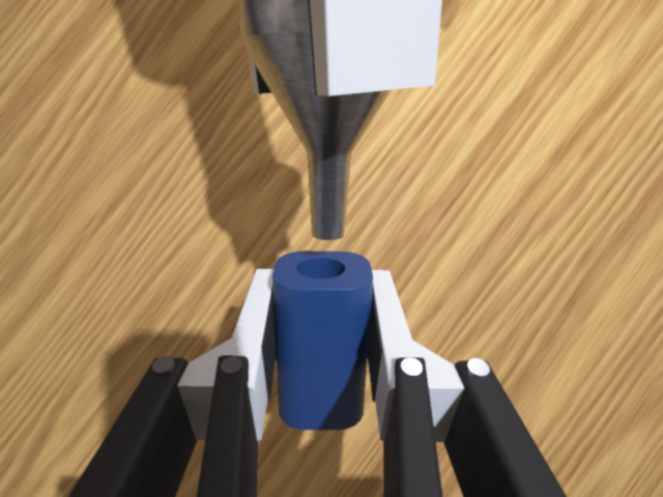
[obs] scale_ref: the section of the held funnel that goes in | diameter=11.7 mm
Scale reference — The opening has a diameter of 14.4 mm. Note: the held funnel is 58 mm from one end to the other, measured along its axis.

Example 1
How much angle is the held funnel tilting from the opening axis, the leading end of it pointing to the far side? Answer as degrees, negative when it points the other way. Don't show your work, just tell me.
0

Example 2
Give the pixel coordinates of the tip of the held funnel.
(328, 234)

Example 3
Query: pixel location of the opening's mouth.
(320, 267)

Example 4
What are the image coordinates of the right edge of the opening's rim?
(345, 267)

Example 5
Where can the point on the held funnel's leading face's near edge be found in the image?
(328, 240)

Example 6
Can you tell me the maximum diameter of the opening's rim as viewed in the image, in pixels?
49 px

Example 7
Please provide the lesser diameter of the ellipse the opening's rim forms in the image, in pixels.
21 px

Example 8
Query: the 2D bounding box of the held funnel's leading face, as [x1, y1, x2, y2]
[311, 228, 344, 240]

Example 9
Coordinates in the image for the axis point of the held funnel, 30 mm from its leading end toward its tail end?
(329, 123)

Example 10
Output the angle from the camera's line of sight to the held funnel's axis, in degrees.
69 degrees

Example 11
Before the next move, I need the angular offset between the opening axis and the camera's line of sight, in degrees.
65 degrees

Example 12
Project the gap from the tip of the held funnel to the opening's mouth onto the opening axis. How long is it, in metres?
0.010 m

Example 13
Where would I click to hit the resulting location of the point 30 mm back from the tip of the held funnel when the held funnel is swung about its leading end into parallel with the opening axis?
(330, 123)

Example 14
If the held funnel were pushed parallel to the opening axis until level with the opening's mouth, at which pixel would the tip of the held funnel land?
(327, 266)

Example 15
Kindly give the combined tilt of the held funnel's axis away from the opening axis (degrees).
0 degrees
